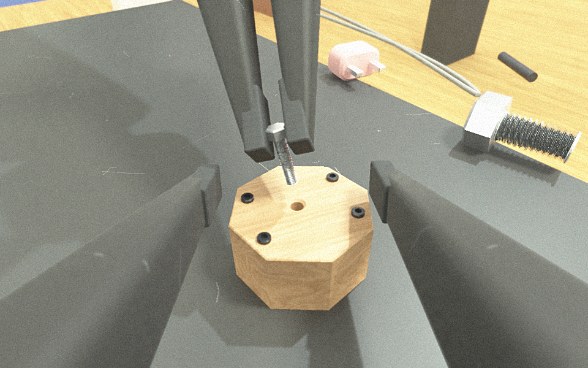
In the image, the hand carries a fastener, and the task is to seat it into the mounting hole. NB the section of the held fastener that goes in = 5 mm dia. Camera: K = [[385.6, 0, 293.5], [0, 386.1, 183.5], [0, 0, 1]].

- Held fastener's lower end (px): (292, 182)

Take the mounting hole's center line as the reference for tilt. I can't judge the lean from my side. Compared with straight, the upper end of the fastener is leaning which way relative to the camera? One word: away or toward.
away

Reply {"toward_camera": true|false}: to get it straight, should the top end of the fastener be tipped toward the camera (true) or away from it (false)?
{"toward_camera": true}
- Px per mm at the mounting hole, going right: 2.4
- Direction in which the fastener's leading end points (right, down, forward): [0.25, 0.83, 0.49]
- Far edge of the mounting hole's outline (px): (296, 200)
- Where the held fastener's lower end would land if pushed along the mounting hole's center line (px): (292, 198)
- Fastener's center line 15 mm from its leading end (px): (282, 151)

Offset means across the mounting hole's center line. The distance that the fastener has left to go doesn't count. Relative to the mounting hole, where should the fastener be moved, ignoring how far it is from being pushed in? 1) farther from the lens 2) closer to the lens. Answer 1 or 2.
2

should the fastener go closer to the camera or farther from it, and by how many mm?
closer to the camera, 3.8 mm
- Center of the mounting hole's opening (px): (296, 204)
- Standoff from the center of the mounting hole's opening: 8.6 mm
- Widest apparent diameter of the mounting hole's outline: 14 px
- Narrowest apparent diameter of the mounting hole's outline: 9 px
